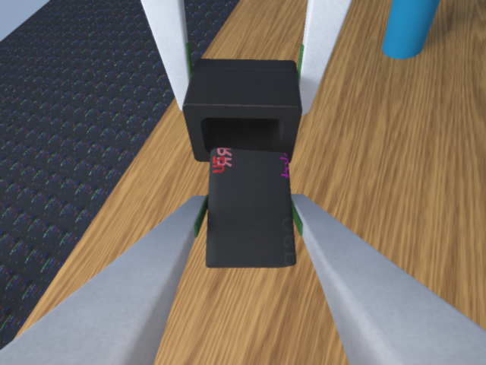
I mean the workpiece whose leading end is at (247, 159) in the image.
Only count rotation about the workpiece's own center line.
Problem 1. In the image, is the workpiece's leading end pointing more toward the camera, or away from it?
Away
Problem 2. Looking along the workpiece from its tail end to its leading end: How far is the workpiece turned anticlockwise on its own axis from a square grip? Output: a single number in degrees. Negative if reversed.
-11
